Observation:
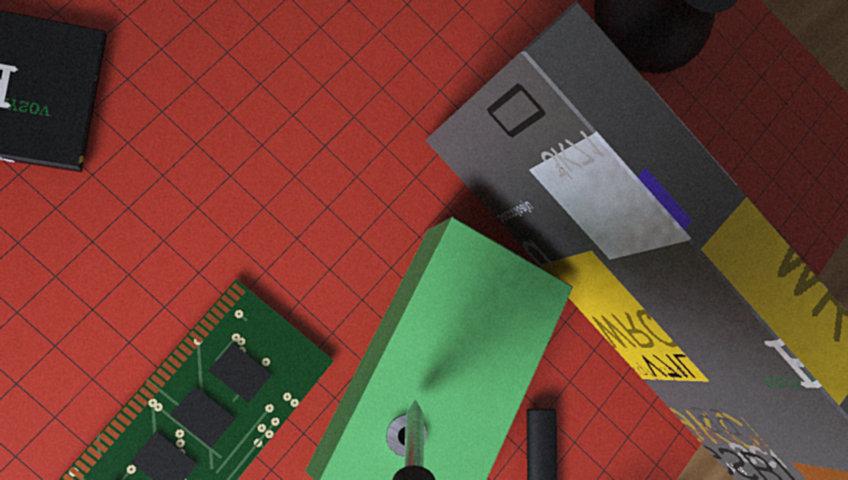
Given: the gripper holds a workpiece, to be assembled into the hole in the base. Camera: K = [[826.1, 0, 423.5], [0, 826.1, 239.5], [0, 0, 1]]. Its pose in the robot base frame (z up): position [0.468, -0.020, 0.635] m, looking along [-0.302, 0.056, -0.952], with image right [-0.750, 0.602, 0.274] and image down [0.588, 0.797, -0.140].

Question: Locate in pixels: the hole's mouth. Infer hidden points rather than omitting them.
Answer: (406, 436)
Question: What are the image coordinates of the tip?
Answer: (415, 400)
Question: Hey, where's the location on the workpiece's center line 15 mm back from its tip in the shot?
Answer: (414, 437)
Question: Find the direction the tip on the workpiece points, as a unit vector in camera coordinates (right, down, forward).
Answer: [0.00, -0.37, 0.93]
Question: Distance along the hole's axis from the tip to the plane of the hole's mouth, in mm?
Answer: 1 mm
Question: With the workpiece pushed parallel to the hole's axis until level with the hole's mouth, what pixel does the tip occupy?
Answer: (414, 400)
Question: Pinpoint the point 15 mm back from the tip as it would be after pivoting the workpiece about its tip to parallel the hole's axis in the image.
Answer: (433, 403)
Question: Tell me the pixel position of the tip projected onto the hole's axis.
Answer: (408, 436)
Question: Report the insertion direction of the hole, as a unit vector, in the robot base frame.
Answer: [0.00, 0.00, -1.00]
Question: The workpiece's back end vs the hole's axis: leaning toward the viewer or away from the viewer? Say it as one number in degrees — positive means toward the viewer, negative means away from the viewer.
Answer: 7
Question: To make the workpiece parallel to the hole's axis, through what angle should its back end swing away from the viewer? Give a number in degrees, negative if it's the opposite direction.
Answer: 7
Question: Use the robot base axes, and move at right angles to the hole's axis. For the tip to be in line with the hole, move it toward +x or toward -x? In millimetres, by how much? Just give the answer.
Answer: 7 mm +x
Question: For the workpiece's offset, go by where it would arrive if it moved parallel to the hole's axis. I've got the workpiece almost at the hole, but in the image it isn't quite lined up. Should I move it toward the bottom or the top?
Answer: bottom
